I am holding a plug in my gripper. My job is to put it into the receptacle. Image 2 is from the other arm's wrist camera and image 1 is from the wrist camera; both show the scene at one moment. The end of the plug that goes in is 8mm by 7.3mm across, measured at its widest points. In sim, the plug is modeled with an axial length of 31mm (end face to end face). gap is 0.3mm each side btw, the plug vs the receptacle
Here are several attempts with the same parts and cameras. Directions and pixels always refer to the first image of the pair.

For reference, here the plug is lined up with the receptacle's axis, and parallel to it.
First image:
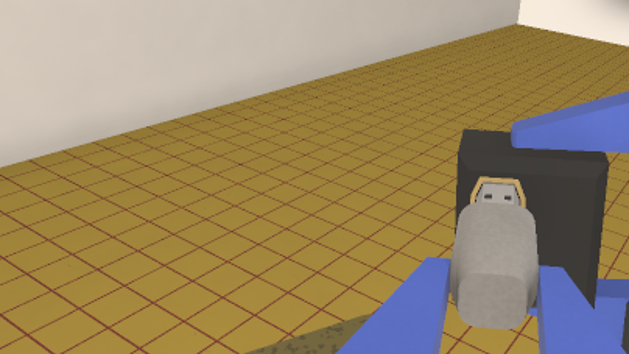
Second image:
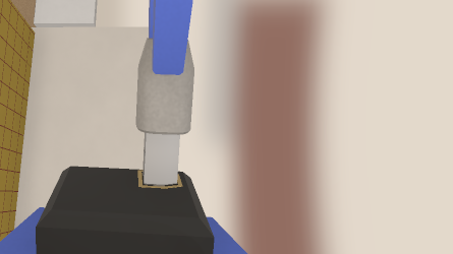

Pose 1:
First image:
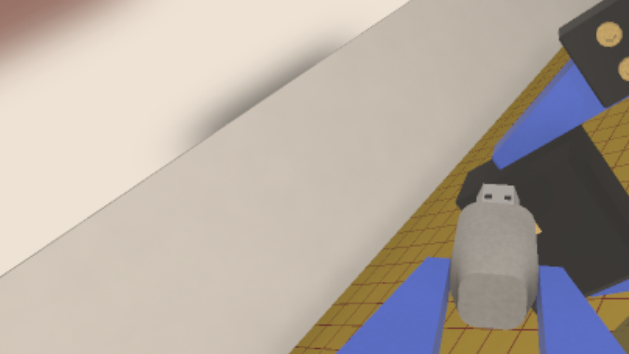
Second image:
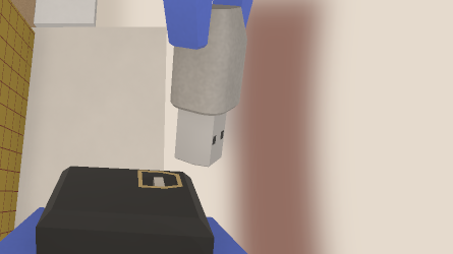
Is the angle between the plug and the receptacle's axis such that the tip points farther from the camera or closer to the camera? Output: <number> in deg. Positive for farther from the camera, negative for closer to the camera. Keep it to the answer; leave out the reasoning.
6
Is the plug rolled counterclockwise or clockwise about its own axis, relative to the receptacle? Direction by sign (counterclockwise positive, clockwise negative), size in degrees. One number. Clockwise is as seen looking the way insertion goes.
-37
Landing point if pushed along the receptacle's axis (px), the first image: (502, 184)

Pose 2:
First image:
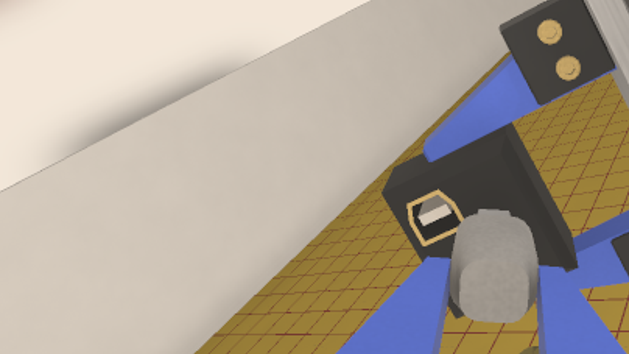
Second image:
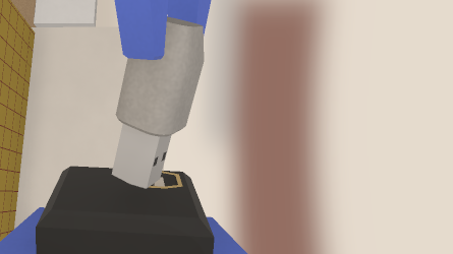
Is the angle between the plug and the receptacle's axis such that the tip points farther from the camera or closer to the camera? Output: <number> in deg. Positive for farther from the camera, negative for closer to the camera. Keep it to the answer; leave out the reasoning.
12
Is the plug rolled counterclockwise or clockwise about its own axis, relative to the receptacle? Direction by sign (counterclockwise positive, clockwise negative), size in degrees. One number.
-30
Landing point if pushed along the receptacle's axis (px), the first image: (493, 217)
